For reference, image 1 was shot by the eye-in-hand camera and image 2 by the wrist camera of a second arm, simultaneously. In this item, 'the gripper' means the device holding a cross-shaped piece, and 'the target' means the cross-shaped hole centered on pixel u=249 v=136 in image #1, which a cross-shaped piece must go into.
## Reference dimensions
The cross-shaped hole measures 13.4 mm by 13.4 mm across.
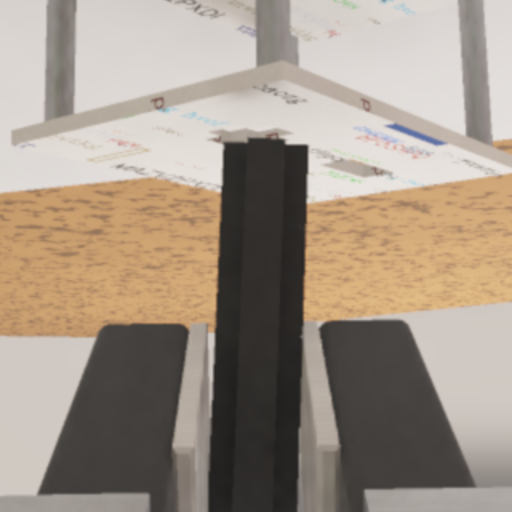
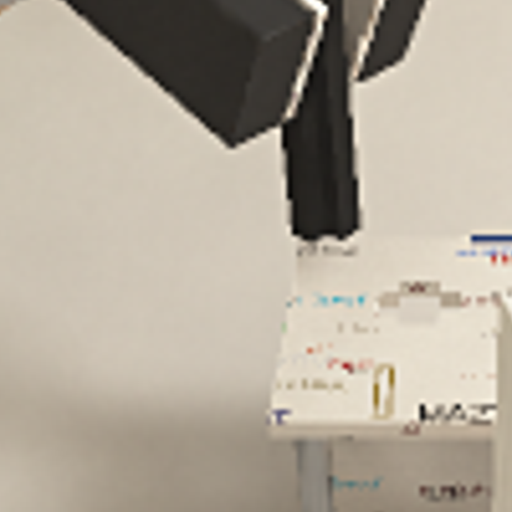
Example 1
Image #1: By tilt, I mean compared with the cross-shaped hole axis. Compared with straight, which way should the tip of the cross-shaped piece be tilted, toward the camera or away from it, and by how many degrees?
Away from the camera, 2°

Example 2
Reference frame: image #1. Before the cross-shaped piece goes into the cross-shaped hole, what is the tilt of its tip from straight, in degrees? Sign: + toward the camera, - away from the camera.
+2°

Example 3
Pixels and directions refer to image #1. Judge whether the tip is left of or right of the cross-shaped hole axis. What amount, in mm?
right, 2.4 mm

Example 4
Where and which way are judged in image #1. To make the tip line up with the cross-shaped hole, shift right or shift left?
left

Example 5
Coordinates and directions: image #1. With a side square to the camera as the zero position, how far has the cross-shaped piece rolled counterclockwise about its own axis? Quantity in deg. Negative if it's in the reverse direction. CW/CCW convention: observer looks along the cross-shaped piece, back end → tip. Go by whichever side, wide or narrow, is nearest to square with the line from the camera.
0

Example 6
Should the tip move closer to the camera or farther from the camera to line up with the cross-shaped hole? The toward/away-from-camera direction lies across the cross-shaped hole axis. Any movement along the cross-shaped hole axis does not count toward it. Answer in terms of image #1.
farther

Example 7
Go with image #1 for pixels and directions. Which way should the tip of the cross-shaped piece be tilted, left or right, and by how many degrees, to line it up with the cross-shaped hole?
Left, 3 degrees

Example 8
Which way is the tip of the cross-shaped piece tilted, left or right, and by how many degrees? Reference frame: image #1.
Right, 3 degrees
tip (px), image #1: (266, 146)
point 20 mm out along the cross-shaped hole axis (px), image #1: (251, 259)
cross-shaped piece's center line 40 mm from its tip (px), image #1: (254, 441)
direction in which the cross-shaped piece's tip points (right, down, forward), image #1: [0.04, -0.99, 0.15]
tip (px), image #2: (325, 224)
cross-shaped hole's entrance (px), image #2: (418, 302)
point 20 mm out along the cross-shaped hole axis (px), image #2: (411, 193)
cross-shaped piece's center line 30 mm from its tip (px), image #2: (310, 68)
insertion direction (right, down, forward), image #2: [0.11, 0.92, 0.38]
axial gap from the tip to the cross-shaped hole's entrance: 6.9 mm
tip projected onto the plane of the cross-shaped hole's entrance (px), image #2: (328, 259)
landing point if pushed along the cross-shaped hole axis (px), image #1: (265, 98)
